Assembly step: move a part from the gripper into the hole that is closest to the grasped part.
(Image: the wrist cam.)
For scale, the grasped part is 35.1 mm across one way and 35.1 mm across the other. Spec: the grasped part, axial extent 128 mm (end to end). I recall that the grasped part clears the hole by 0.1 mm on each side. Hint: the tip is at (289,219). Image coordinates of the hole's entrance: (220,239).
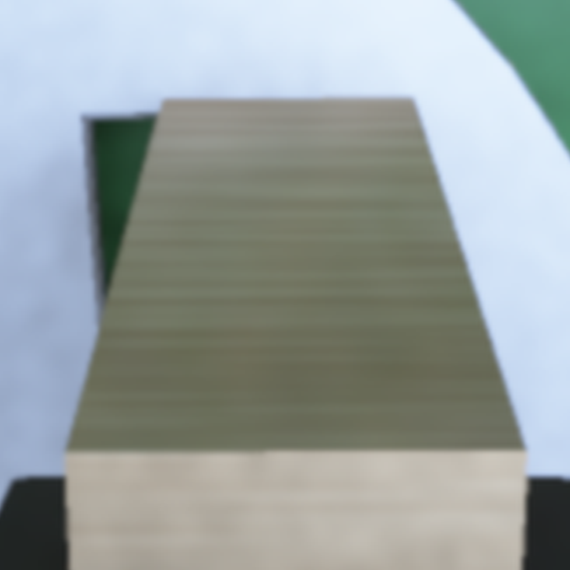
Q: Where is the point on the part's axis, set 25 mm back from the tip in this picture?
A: (289,271)
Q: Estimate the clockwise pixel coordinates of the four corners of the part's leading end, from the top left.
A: (162,97), (414,96), (408,335), (169,336)
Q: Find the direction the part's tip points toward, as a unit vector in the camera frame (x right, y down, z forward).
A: [-0.01, -0.41, 0.91]
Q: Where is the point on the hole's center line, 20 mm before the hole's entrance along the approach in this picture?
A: (214,282)
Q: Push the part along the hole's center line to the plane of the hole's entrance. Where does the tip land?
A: (289,218)
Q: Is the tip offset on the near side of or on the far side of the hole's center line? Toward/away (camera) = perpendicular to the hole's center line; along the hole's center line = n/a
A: Near side
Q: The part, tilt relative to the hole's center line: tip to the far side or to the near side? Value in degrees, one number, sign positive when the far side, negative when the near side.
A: 0
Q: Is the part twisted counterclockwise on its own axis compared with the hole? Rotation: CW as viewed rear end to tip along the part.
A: No
